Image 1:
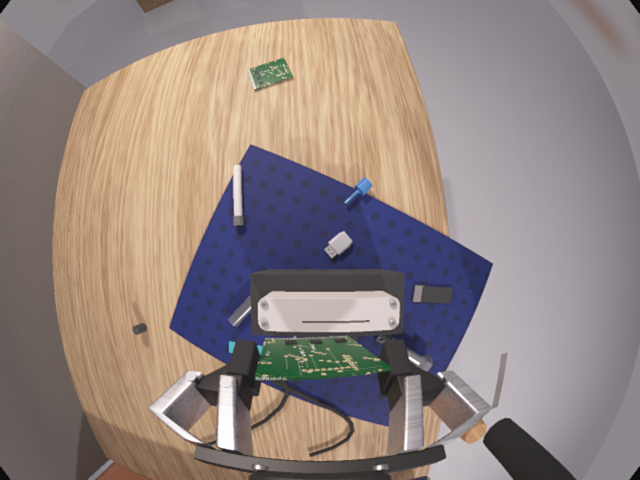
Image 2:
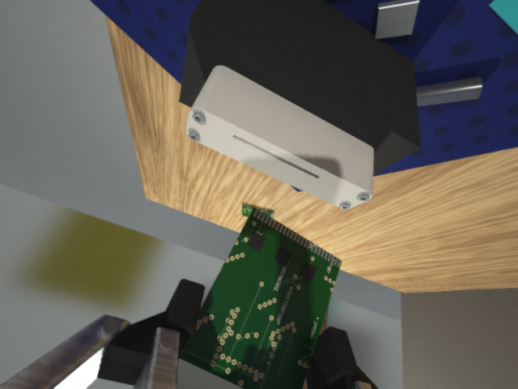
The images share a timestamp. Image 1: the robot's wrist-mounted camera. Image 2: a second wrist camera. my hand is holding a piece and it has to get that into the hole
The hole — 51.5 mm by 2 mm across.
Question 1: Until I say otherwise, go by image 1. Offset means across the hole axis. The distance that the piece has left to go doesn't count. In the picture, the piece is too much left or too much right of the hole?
Too much left
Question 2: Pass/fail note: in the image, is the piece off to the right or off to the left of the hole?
Off to the left
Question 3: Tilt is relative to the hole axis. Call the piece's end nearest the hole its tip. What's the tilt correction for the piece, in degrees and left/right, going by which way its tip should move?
9.4° right
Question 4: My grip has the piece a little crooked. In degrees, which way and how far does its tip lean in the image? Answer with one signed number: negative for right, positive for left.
9.4°
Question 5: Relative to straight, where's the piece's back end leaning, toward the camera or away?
It's leaning toward the camera.
